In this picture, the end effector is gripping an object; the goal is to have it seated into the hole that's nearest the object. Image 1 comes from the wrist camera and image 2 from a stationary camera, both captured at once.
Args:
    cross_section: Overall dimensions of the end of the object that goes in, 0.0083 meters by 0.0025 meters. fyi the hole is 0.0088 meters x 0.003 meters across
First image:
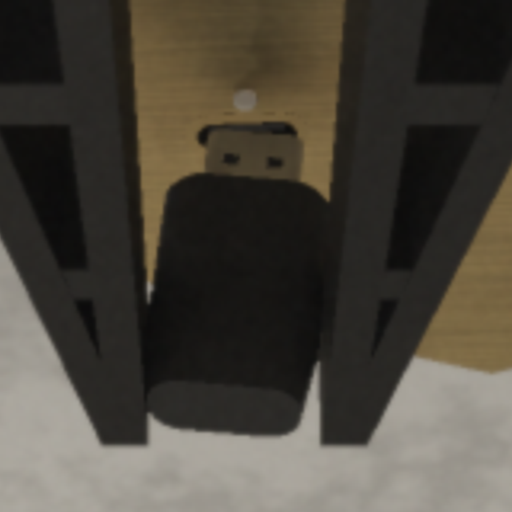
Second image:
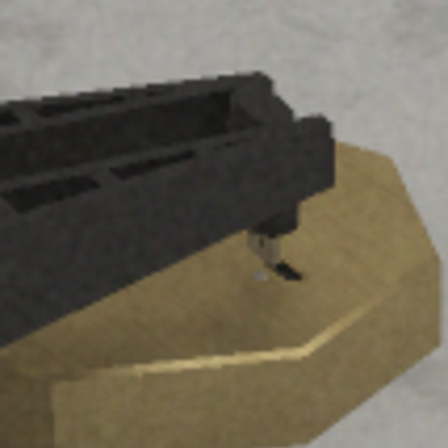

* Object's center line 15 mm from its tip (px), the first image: x=239, y=284
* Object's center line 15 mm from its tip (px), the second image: x=263, y=172
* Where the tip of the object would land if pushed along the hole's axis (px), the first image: x=256, y=109
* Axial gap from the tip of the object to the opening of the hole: 3.4 mm
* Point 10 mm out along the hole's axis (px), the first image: x=247, y=229
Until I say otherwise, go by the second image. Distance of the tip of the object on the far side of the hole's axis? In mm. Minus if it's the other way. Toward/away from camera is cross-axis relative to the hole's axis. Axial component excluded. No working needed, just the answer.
-0.8
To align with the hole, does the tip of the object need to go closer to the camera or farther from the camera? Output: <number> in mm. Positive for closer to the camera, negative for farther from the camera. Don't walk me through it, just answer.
-0.8
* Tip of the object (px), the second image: x=263, y=253
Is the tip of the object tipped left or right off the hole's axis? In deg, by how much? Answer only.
1 degree left
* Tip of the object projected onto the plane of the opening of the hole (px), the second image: x=263, y=273
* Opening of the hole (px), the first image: x=247, y=135
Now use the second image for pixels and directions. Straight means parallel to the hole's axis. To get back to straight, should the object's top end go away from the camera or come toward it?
Away
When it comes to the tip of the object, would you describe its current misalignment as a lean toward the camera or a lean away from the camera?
Away
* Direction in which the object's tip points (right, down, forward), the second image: [-0.09, 0.82, 0.57]
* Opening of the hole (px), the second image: x=283, y=270
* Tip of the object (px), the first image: x=256, y=141
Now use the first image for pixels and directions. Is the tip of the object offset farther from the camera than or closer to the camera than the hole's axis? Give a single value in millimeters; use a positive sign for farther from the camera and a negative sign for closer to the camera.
-3.0
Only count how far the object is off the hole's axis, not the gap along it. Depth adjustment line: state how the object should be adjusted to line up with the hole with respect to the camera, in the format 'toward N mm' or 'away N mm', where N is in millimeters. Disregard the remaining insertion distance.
away 3.0 mm
